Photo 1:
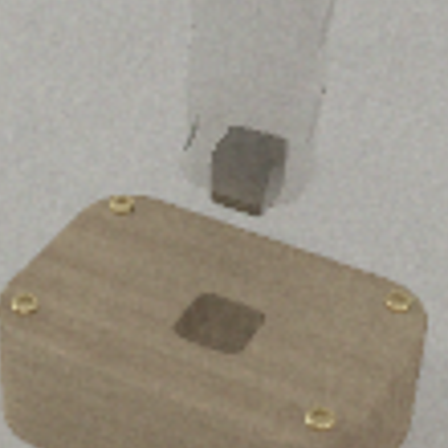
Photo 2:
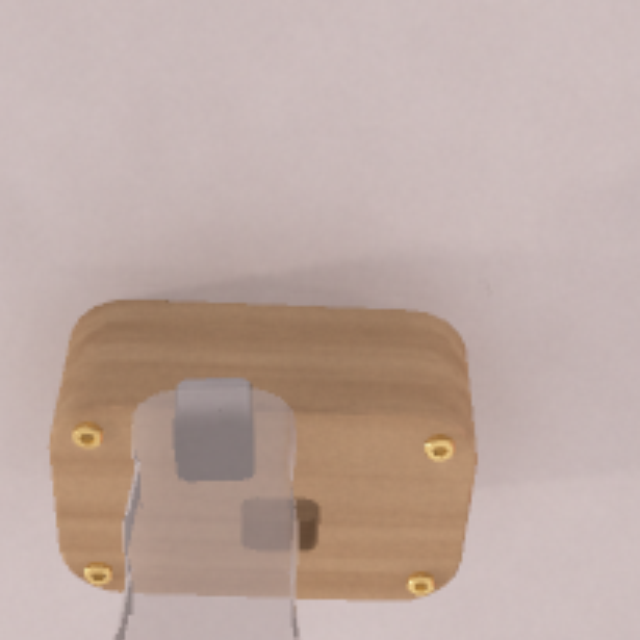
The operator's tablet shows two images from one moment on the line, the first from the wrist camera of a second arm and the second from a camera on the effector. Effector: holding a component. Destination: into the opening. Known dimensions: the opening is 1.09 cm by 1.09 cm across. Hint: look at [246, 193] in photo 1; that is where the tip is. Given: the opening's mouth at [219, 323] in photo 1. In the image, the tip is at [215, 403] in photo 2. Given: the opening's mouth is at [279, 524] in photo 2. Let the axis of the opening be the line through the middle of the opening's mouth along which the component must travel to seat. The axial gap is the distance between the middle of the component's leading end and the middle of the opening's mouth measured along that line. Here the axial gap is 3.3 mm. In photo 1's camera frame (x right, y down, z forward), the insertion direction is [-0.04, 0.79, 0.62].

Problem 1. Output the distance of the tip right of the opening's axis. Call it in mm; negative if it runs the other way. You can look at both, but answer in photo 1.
2.7
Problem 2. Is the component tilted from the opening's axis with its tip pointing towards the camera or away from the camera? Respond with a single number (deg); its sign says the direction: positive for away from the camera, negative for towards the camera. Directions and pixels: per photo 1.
3.5
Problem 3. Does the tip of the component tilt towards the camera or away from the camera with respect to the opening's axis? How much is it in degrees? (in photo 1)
3.5° away
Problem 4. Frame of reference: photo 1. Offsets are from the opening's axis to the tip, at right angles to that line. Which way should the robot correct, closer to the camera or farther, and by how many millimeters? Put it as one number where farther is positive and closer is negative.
-27.0 mm
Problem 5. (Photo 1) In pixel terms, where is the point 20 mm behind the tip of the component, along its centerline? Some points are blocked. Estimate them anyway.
[255, 87]
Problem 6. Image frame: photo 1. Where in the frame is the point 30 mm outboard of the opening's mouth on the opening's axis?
[229, 148]
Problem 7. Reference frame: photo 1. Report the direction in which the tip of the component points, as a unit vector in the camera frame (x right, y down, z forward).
[-0.05, 0.75, 0.66]
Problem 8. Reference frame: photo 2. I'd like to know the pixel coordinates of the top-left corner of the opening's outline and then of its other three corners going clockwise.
[241, 496], [320, 499], [317, 552], [240, 549]
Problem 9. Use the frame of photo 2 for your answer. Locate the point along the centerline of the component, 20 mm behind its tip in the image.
[212, 528]
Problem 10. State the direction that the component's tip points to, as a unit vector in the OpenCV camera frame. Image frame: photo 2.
[-0.04, -0.69, 0.72]
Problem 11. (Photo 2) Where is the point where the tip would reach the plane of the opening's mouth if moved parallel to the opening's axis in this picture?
[217, 385]
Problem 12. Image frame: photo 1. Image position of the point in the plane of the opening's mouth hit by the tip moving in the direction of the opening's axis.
[244, 210]
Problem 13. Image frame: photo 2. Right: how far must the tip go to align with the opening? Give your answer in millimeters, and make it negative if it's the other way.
9.3
